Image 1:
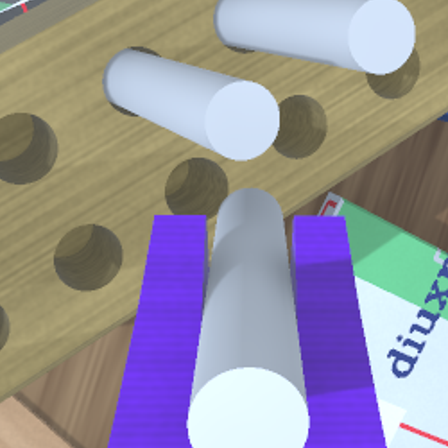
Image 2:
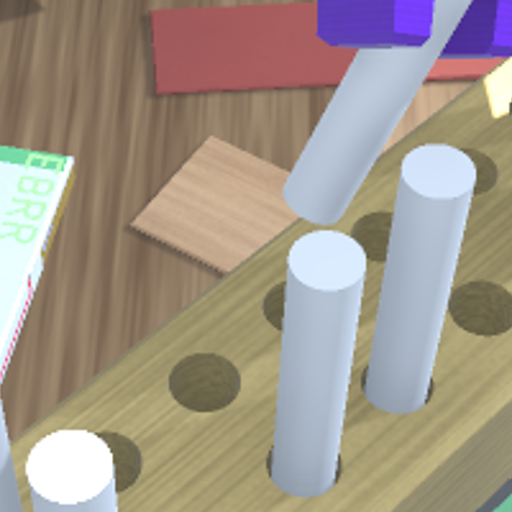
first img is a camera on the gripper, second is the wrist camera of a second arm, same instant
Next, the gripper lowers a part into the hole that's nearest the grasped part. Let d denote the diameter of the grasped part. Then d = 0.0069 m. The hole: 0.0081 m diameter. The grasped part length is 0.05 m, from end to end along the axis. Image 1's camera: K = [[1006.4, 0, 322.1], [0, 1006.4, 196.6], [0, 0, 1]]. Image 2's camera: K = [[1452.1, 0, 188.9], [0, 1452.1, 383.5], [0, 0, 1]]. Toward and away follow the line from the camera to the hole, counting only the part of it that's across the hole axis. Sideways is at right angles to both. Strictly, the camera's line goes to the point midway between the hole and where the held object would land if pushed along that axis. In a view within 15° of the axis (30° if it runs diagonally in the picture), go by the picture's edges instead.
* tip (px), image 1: (250, 219)
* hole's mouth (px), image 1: (197, 190)
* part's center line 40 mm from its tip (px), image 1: (249, 360)
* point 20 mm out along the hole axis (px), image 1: (258, 227)
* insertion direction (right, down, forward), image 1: [-0.43, -0.20, 0.88]
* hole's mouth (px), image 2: (297, 307)
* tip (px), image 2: (312, 200)
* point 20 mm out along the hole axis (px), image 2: (308, 188)
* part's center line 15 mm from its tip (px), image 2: (375, 92)
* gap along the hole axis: 18.6 mm
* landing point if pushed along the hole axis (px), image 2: (302, 309)
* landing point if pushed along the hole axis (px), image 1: (194, 186)
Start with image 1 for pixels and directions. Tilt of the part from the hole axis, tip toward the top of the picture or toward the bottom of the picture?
up
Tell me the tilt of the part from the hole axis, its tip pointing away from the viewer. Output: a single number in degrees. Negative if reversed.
+18
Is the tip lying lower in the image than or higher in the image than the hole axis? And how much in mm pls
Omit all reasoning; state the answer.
higher, 0.3 mm
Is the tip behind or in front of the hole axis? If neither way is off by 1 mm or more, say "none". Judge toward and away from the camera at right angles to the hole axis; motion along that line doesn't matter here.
none
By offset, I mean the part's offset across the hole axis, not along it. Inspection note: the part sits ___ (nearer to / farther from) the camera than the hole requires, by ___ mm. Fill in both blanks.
Nearer to, 0.6 mm
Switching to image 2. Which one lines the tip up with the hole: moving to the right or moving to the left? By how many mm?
left, 0.6 mm
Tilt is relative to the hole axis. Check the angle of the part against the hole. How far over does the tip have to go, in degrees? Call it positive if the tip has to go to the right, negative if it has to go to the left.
+20°
